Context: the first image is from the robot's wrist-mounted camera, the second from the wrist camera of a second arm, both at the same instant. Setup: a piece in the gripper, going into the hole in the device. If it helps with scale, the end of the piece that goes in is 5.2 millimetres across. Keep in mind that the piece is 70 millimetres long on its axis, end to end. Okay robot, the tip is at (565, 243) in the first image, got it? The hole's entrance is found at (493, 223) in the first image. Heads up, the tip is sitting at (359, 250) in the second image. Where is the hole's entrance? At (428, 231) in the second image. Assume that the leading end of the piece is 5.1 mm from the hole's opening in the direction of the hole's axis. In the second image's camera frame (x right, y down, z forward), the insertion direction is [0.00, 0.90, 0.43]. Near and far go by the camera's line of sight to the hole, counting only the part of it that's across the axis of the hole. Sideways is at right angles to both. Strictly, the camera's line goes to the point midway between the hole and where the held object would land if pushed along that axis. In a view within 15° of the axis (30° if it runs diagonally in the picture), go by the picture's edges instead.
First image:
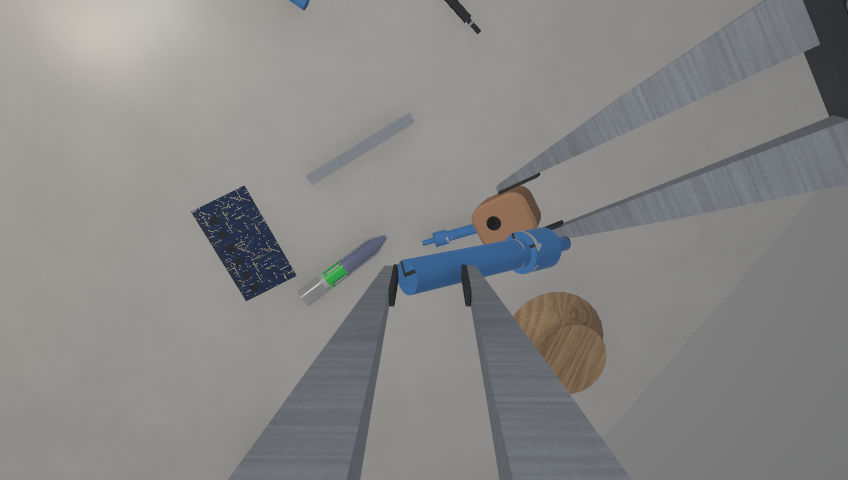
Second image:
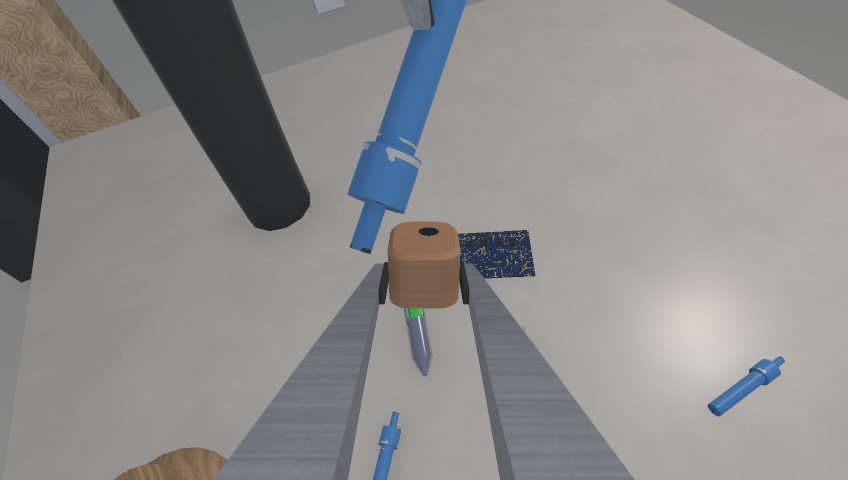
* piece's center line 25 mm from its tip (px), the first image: (518, 253)
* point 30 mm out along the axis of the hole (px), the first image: (475, 246)
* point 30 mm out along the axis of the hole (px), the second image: (429, 124)
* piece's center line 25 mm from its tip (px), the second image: (394, 150)
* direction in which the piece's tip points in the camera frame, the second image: [-0.32, 0.95, -0.04]
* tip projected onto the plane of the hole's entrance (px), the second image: (361, 269)
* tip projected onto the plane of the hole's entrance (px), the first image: (565, 239)
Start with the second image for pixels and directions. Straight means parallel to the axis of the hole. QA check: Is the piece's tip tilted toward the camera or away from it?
The tip is tilted 27° toward the camera.
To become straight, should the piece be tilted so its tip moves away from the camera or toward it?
It should be tilted so its tip moves away from the camera.
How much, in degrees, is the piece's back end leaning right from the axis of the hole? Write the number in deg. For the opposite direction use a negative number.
20
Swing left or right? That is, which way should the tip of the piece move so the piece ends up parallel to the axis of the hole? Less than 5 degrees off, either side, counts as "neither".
right
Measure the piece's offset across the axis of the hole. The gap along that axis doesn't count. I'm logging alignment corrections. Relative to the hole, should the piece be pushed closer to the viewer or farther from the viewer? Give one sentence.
It should be pushed farther from the viewer.
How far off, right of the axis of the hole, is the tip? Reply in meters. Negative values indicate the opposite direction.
-0.0177
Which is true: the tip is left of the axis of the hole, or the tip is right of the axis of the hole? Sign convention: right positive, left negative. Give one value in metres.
-0.0177
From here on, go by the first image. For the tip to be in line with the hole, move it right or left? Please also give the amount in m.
0.0267 m left
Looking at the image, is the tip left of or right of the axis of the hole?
right
